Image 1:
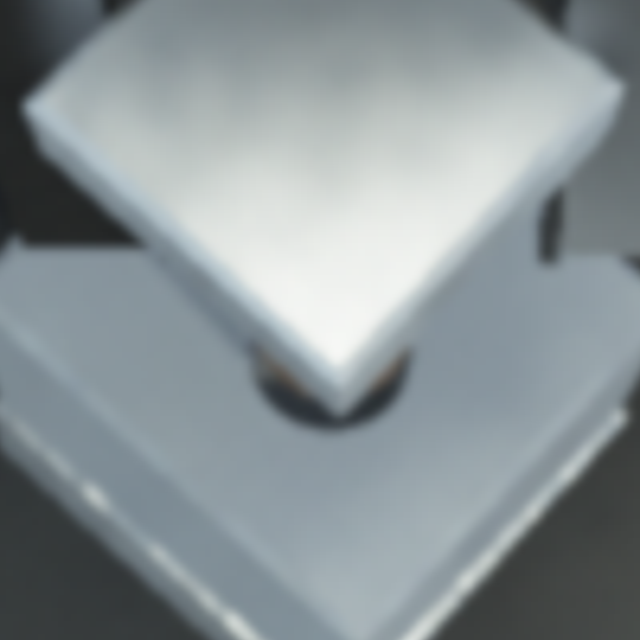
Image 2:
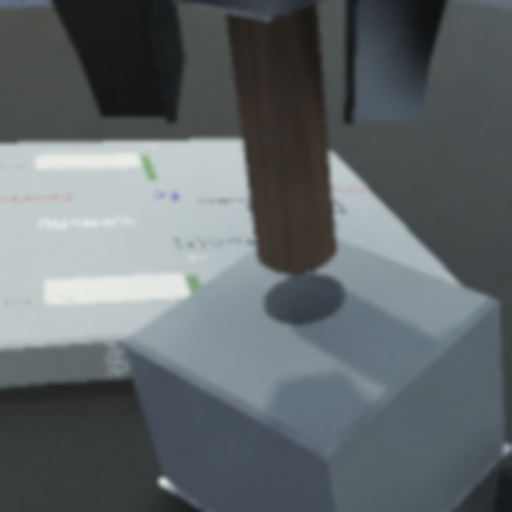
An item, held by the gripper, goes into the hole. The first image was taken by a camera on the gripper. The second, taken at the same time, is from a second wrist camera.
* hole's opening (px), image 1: [329, 353]
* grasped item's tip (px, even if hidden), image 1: [334, 323]
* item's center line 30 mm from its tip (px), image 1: [326, 105]
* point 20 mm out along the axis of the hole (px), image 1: [350, 199]
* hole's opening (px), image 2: [304, 298]
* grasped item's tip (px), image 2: [297, 258]
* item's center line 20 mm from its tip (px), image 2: [276, 56]
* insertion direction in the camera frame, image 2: [0.14, 0.81, 0.57]
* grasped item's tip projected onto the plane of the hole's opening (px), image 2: [304, 297]
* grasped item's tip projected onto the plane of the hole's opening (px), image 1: [330, 354]

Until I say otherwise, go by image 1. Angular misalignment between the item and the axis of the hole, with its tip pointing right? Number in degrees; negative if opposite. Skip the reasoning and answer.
2

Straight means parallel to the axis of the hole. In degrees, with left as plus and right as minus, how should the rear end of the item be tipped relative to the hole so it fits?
-2°

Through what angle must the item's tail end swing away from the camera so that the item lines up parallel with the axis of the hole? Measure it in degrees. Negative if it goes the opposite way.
5

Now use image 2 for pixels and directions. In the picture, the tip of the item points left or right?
left

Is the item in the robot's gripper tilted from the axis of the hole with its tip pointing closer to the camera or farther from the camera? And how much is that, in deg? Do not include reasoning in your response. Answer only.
closer, 5°

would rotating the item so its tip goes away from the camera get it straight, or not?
yes
